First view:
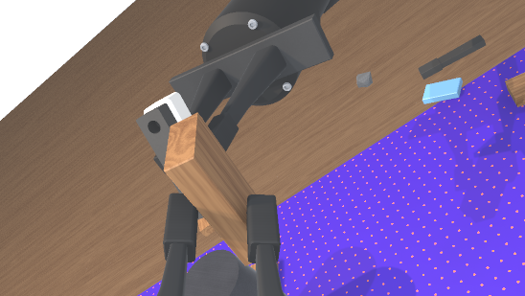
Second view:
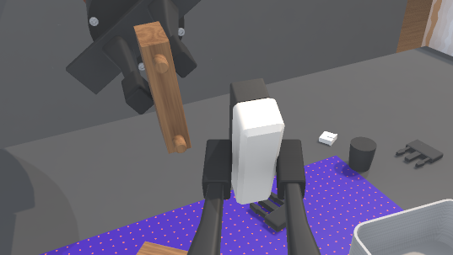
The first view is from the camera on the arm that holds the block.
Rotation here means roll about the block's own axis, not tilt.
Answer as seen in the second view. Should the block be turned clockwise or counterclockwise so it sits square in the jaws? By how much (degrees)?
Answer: counterclockwise, 31°

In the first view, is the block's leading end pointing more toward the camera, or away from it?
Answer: away

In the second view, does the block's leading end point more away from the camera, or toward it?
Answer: toward
